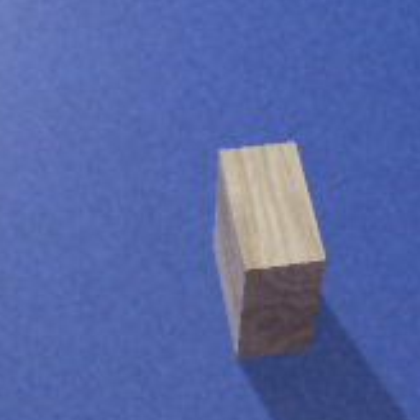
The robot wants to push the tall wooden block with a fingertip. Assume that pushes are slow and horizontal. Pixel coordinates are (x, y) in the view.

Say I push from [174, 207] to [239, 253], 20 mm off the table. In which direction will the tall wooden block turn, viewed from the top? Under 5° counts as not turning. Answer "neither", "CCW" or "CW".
CW
